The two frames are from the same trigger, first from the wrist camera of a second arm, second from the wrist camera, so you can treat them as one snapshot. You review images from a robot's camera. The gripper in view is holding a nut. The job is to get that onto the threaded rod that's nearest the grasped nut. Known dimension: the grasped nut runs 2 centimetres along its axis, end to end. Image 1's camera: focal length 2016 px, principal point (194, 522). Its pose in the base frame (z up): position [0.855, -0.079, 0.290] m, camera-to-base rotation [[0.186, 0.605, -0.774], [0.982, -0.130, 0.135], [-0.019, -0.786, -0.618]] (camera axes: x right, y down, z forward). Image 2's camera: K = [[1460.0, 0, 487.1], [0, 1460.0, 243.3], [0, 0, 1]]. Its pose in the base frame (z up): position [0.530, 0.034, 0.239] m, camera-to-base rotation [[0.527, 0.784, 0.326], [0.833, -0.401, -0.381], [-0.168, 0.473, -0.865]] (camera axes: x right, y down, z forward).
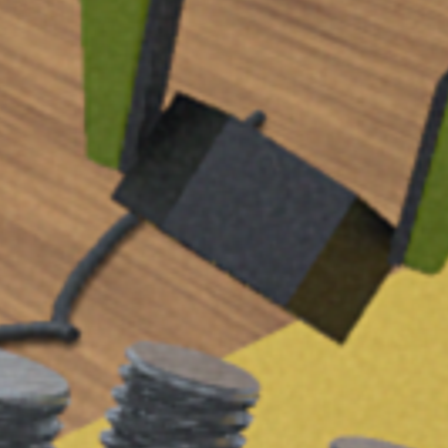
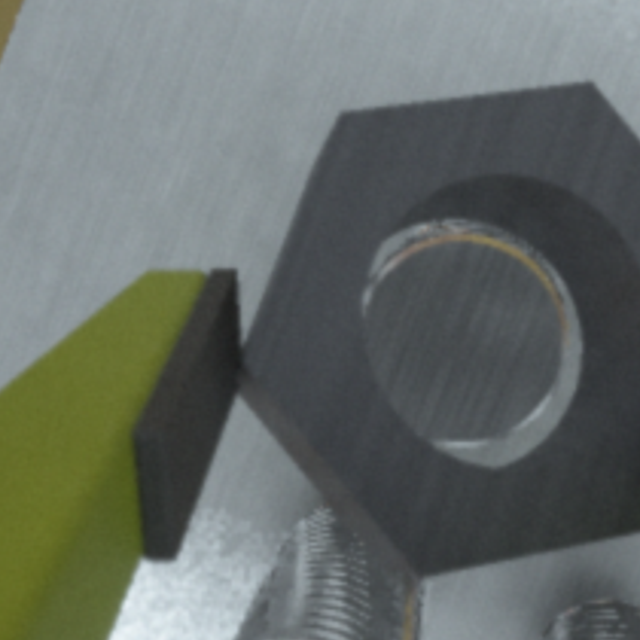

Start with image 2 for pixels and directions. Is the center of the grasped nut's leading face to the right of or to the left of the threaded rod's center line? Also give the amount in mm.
0 mm
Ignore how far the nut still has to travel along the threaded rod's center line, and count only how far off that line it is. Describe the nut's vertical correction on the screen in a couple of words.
Move it down
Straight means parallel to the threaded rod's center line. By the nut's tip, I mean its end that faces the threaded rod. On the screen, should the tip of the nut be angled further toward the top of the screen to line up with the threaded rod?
Yes
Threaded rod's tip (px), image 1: (194, 364)
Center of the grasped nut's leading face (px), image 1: (225, 272)
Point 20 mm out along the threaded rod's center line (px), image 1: (230, 247)
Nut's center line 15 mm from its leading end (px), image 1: (276, 193)
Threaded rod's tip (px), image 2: (461, 341)
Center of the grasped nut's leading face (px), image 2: (459, 344)
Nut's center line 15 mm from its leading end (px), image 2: (495, 326)
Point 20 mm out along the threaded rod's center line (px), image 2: (457, 369)
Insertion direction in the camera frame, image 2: [0.00, -0.06, 1.00]
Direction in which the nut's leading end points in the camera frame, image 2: [-0.23, 0.17, 0.96]
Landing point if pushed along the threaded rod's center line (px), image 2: (462, 325)
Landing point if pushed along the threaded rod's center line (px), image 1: (198, 363)
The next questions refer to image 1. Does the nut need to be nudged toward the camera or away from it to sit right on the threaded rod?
Toward it
